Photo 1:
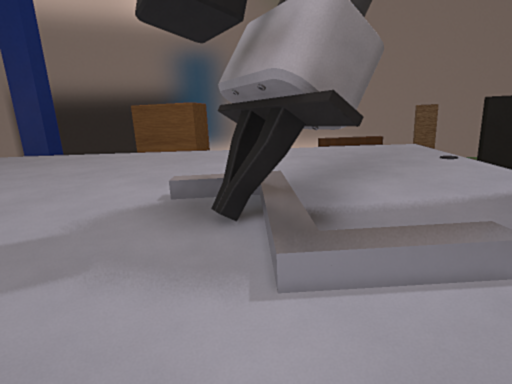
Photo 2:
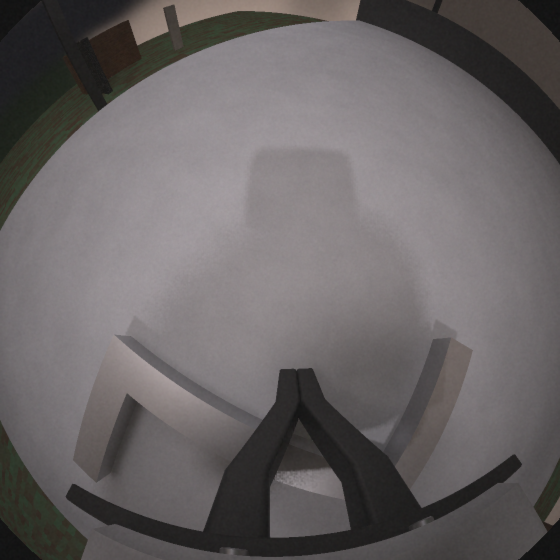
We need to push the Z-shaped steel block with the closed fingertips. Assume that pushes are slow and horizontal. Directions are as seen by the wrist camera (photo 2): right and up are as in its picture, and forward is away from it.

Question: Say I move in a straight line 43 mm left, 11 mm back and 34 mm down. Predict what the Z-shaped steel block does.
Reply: It slides, and turns counterclockwise by about 10° (seen from above).

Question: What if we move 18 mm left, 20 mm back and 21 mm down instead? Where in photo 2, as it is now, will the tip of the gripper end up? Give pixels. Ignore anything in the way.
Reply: (253, 442)
